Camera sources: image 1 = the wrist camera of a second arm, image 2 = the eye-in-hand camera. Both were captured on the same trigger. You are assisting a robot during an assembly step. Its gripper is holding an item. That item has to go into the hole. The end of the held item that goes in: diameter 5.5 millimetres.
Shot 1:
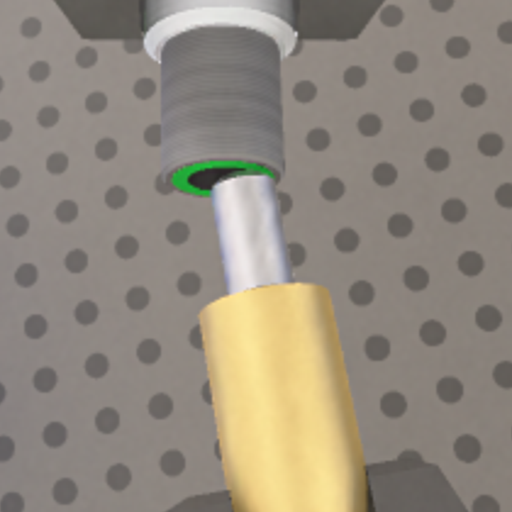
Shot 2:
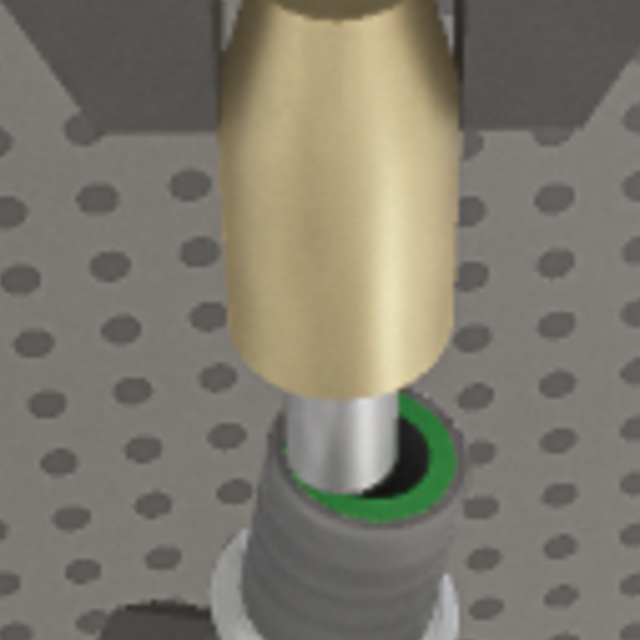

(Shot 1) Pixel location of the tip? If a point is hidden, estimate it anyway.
[241, 179]
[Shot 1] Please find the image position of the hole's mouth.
[223, 179]
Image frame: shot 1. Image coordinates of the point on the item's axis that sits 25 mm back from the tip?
[297, 484]
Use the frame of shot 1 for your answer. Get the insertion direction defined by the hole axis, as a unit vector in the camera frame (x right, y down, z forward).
[-0.02, -0.91, 0.41]
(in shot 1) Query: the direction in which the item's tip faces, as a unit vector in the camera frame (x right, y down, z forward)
[-0.16, -0.89, 0.42]
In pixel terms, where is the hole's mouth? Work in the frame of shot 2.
[370, 452]
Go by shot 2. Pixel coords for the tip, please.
[341, 459]
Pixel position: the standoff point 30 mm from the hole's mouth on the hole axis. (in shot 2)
[475, 3]
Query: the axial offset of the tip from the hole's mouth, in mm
0.4 mm
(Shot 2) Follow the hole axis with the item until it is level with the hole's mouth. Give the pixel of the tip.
[340, 465]
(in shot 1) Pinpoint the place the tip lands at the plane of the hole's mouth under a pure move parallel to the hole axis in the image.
[241, 174]
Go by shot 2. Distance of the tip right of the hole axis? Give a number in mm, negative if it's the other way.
-1.4
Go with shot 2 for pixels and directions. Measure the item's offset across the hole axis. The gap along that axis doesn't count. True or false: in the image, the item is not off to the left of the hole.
False
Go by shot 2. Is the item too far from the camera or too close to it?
Too close to the camera, by 1.3 mm.
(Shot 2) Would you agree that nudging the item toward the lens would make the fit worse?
Yes
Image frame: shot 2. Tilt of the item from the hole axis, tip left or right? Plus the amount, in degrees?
right, 8°
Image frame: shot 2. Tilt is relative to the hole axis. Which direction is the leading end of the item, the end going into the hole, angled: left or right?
right
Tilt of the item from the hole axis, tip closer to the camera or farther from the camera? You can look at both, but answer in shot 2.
farther
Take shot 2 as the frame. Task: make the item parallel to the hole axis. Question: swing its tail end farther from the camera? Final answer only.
yes
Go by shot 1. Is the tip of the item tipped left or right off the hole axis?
left
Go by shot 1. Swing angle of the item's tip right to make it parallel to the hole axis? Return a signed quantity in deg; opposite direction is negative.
8
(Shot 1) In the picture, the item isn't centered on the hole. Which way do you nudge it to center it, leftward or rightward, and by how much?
Leftward, 1.5 mm
